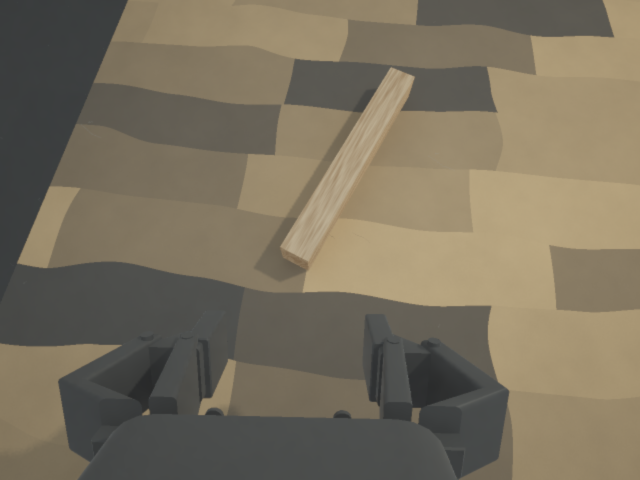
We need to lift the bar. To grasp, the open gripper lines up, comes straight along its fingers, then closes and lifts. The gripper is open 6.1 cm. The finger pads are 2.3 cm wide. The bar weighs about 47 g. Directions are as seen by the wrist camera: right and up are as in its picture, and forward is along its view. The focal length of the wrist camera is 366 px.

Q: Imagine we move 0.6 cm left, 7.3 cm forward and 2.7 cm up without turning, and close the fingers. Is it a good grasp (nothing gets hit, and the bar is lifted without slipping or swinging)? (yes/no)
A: no

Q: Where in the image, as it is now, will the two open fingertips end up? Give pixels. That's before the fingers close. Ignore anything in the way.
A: (246, 266) and (340, 268)

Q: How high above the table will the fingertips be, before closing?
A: 1.9 cm
